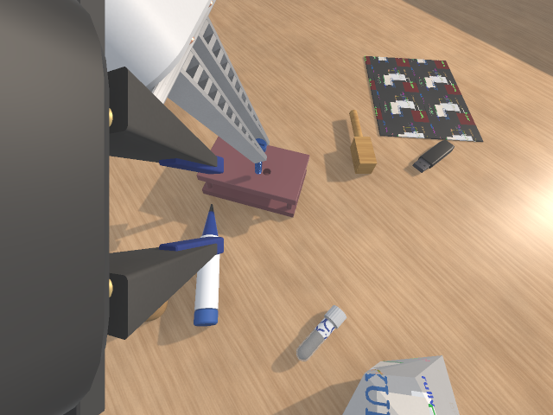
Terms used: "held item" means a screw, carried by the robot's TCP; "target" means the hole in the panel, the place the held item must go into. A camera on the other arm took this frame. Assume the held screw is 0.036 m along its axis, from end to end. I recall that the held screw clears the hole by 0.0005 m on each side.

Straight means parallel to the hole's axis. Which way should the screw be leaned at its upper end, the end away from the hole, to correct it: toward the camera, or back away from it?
Back away from it
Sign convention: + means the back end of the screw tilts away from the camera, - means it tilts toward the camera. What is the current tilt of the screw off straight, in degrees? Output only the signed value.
-5
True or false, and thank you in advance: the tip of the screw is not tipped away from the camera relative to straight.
False
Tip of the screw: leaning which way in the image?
Left
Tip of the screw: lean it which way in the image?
Right
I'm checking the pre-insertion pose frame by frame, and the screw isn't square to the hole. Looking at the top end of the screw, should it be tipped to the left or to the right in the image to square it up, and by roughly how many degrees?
To the left, about 3°
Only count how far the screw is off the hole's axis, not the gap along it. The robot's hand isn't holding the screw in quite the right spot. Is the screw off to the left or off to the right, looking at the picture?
It's off to the left.
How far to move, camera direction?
3.4 mm away from the camera.
